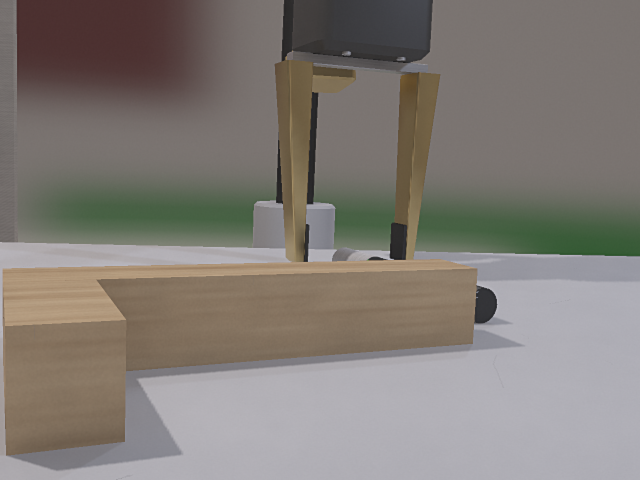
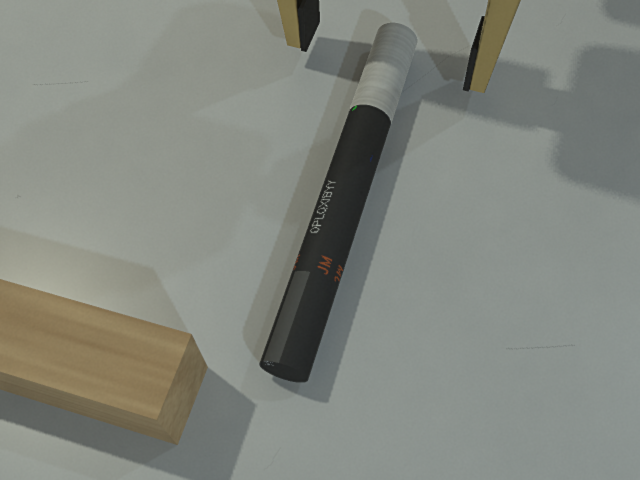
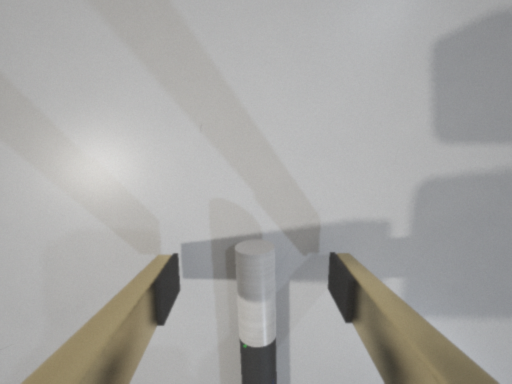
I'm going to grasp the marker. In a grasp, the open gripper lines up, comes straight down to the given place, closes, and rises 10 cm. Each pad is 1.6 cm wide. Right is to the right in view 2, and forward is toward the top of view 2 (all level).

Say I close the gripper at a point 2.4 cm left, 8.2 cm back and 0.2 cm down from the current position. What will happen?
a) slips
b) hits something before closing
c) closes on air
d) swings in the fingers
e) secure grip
e
